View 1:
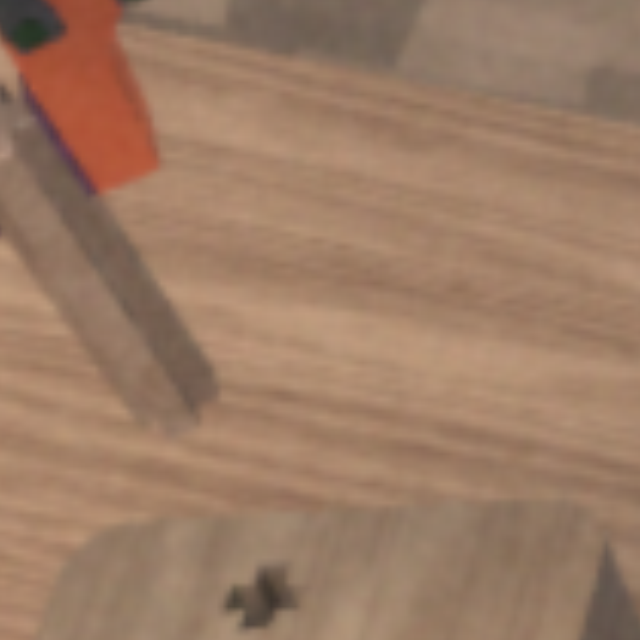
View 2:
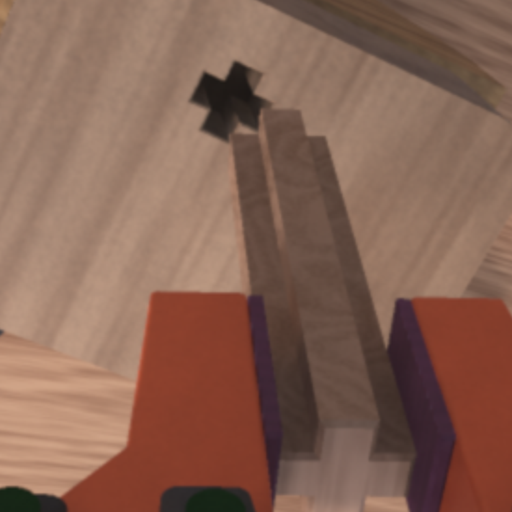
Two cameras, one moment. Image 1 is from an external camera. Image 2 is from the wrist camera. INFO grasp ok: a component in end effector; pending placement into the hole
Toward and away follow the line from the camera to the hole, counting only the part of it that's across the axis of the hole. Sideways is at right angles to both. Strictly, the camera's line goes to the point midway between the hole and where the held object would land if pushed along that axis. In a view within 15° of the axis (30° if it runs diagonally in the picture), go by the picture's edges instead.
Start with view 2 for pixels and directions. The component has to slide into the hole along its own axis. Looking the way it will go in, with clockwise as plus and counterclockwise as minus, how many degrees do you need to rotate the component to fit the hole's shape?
+23°
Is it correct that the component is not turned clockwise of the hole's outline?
Yes
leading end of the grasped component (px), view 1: [179, 401]
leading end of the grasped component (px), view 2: [275, 150]
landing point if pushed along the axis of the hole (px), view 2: [245, 78]
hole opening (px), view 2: [232, 101]
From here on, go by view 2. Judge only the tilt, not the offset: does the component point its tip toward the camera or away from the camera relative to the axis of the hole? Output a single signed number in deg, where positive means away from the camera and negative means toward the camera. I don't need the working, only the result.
-8
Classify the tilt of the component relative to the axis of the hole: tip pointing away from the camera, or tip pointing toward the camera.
toward
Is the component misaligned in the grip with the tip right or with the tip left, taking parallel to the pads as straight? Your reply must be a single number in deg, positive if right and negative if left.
0
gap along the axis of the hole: 39.7 mm
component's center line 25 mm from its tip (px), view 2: [294, 244]
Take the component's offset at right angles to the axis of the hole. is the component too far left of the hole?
no
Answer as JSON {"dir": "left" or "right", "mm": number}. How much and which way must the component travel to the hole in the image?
{"dir": "left", "mm": 3.6}
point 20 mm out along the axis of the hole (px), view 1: [218, 511]
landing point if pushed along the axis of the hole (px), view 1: [273, 572]
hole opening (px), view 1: [265, 594]
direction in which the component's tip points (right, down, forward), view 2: [-0.03, -0.53, 0.84]
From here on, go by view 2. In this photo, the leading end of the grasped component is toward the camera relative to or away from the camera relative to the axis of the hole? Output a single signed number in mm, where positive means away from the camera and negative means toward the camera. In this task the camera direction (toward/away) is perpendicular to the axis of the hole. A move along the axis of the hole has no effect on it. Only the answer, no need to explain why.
-3.0
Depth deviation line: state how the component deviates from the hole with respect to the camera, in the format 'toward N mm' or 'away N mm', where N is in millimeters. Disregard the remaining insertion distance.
toward 3.0 mm
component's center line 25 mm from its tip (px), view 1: [112, 303]
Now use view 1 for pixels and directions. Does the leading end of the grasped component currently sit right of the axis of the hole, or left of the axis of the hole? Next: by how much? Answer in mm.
2.9 mm right
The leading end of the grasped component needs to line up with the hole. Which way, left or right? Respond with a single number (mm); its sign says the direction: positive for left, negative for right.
2.9
